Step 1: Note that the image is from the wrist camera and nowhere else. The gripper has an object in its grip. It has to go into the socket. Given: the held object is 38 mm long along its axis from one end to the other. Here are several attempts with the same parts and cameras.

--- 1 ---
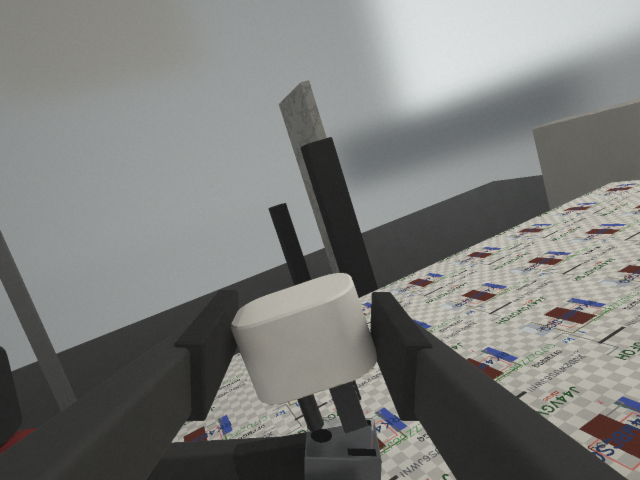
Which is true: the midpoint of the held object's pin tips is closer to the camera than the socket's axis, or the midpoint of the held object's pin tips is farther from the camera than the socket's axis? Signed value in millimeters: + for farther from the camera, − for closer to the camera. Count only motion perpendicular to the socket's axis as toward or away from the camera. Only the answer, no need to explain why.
-0.9

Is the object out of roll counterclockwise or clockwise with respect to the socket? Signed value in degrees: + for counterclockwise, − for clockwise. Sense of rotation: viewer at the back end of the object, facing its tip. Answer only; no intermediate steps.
+2.7

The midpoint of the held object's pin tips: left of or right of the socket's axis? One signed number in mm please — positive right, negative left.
-1.7

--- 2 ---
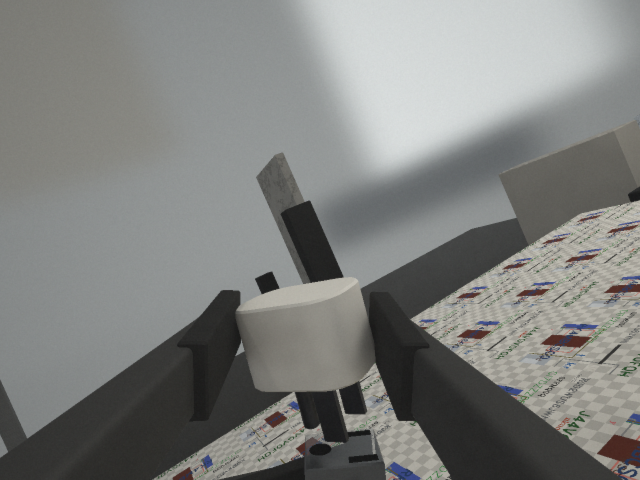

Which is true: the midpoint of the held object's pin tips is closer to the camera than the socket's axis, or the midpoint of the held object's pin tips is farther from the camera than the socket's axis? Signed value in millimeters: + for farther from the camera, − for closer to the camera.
0.0

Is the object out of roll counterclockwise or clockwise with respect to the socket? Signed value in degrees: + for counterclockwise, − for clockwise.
-30.4

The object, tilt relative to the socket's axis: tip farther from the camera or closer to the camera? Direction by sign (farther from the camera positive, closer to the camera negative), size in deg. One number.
+2.0

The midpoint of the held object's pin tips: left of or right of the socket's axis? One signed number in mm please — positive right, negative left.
-2.4

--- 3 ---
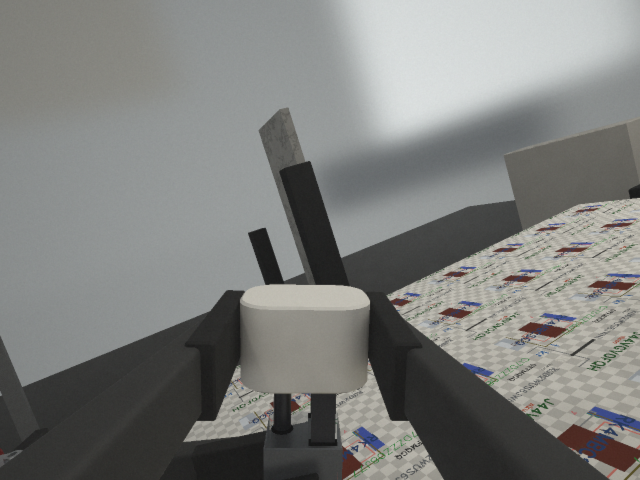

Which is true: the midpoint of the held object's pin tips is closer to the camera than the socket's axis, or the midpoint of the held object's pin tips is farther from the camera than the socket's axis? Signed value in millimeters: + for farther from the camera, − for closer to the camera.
0.0

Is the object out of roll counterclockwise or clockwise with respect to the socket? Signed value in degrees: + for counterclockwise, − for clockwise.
0.0

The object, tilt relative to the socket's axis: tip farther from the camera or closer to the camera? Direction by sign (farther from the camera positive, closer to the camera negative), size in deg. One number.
0.0

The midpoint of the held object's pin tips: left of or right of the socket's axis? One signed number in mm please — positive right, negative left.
0.0

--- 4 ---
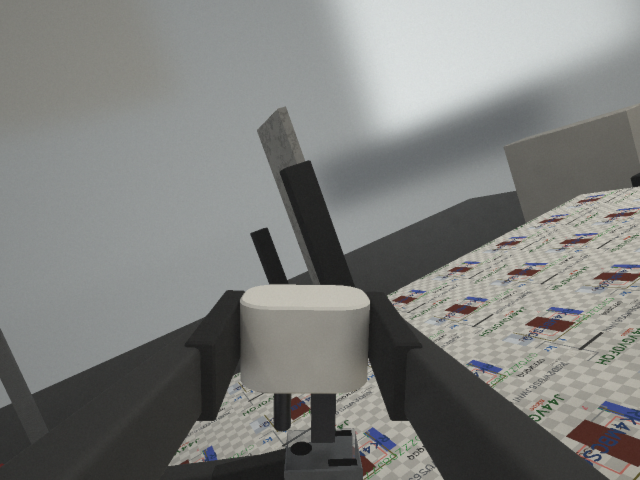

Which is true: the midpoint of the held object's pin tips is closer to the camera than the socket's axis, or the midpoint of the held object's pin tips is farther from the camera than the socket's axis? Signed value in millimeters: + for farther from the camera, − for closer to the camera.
+0.2

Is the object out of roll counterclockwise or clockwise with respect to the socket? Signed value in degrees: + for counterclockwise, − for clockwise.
0.0

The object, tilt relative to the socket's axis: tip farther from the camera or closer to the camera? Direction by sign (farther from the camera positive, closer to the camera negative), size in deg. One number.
-0.3

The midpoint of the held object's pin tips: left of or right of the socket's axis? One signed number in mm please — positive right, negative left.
-5.1

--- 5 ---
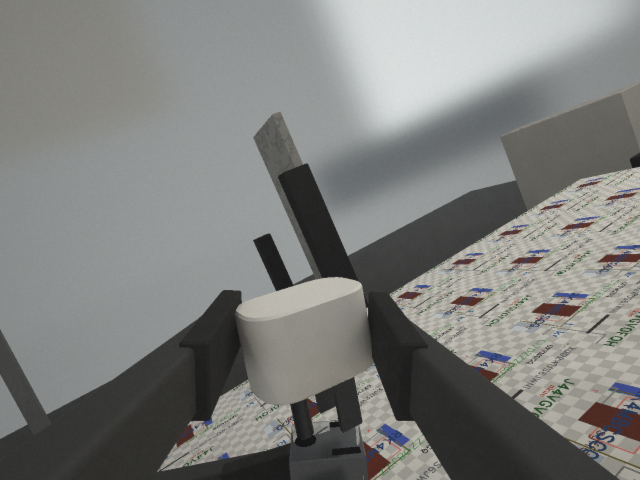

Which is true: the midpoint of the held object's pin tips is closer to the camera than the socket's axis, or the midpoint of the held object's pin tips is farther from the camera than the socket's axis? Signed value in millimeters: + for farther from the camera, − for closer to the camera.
-2.0

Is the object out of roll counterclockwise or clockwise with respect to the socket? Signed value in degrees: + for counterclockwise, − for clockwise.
+26.9

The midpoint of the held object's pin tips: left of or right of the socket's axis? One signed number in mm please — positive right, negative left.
-0.2
